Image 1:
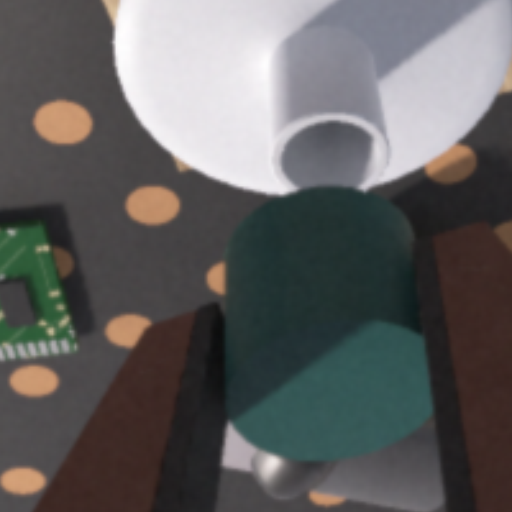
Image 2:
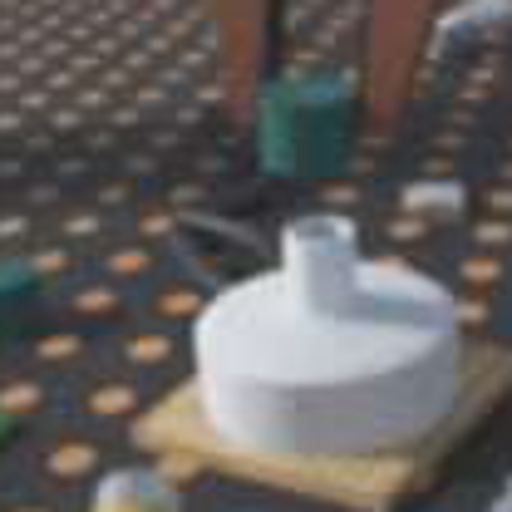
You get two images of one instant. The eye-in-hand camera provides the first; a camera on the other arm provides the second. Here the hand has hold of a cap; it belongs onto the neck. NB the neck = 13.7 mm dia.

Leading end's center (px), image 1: x=319, y=253
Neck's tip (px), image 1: x=330, y=158
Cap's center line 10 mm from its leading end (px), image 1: x=331, y=348
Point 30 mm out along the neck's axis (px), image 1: x=358, y=428
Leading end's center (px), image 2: x=313, y=158
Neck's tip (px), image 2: x=318, y=230
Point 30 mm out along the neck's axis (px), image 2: x=308, y=83
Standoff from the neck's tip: 14 mm
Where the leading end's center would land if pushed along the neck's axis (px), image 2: x=318, y=225
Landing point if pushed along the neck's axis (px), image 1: x=311, y=147
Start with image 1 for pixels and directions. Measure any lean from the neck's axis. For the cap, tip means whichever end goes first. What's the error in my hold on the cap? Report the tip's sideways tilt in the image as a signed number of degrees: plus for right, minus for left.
-2°
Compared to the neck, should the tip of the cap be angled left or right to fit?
Right.
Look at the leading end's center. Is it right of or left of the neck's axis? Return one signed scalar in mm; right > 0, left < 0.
-2
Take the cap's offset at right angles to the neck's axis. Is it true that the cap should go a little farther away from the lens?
Yes
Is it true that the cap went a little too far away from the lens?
No
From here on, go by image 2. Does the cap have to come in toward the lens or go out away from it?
in
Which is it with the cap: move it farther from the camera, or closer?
Move it closer to the camera, 3 mm.
